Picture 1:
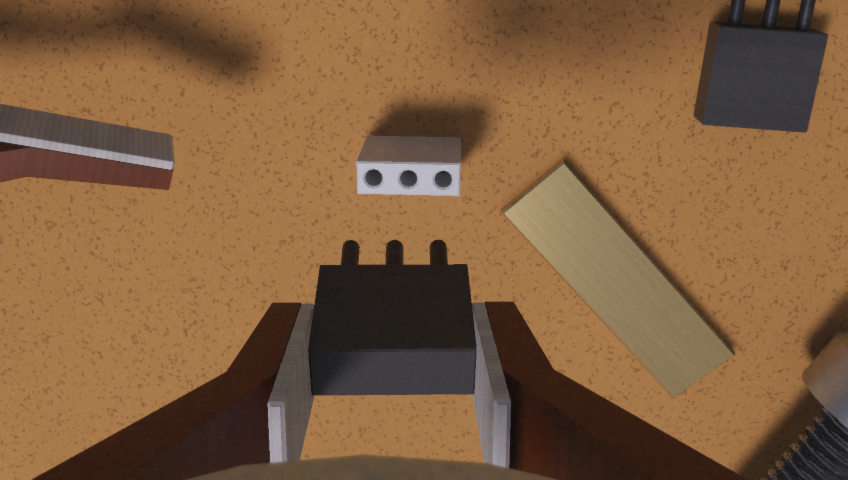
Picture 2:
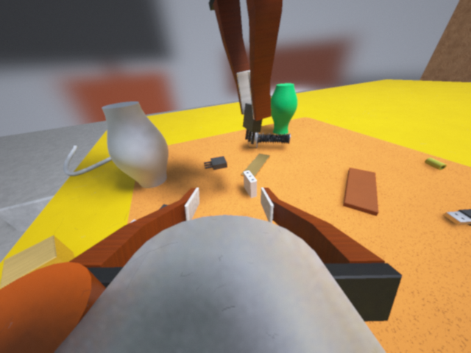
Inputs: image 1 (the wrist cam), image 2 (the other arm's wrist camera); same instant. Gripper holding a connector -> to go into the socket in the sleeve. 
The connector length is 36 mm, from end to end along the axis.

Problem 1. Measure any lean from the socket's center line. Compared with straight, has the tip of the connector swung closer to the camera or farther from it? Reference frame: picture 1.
closer

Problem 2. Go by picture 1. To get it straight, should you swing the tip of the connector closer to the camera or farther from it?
farther
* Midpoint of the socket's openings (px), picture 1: [408, 179]
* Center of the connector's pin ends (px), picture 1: [394, 247]
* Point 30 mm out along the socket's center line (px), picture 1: [399, 222]
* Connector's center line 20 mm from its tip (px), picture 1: [393, 311]
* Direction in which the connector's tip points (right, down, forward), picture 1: [-0.02, -0.53, 0.85]
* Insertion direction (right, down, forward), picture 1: [0.04, -0.35, 0.94]
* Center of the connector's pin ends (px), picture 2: [249, 141]
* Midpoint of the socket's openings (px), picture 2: [249, 175]
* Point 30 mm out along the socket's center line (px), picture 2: [249, 153]
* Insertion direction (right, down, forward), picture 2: [0.07, 0.82, 0.57]
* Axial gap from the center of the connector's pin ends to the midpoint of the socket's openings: 44 mm
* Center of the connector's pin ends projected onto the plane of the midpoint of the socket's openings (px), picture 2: [249, 175]
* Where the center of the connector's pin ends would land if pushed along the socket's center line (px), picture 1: [408, 178]
